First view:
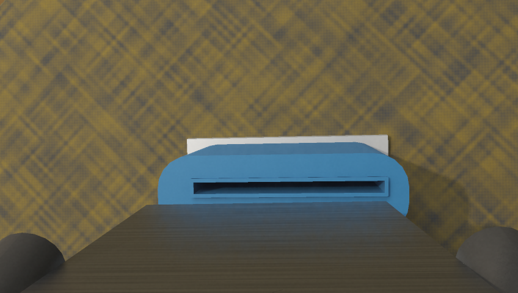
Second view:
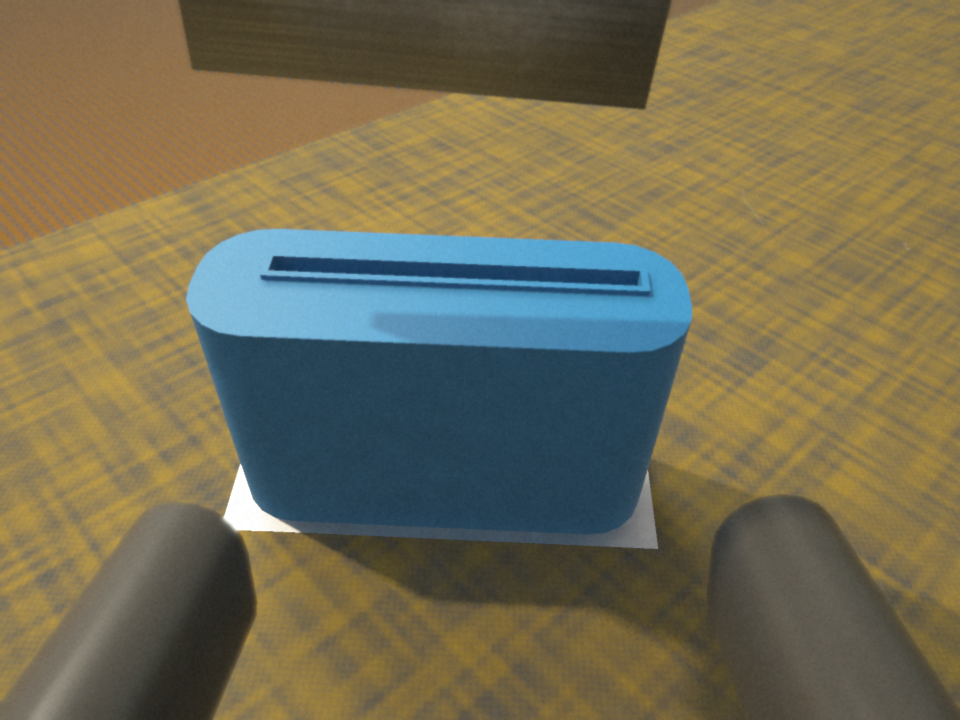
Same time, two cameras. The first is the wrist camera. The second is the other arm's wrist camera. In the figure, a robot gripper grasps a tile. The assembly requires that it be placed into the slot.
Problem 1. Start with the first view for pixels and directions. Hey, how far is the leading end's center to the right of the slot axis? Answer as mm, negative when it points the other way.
-5.1
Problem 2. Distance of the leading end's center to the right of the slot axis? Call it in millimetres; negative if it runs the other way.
-5.1
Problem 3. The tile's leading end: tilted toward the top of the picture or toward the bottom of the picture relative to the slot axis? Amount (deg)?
0°
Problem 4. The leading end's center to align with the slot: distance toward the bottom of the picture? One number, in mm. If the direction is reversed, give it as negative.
-0.3
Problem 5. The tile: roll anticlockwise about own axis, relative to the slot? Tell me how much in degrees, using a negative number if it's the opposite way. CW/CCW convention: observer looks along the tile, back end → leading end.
0
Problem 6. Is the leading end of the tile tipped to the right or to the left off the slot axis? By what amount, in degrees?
3° left
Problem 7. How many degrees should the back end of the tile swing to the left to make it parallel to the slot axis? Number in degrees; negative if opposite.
3
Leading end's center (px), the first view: (265, 209)
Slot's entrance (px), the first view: (287, 187)
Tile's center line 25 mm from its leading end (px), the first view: (262, 230)
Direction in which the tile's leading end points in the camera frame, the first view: [0.04, -0.07, 1.00]
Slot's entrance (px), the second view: (455, 270)
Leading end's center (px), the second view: (421, 85)
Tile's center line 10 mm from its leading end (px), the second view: (422, 19)
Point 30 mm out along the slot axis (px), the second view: (454, 124)
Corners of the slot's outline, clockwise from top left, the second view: (273, 255), (640, 270), (642, 286), (267, 270)
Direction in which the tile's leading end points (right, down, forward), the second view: [-0.07, 0.69, 0.72]
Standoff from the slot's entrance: 36.4 mm
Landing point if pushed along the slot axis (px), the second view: (427, 270)
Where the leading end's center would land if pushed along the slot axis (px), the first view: (273, 188)
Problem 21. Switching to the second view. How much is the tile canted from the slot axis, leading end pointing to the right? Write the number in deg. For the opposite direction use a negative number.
-3
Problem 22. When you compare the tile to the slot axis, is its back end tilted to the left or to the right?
Right
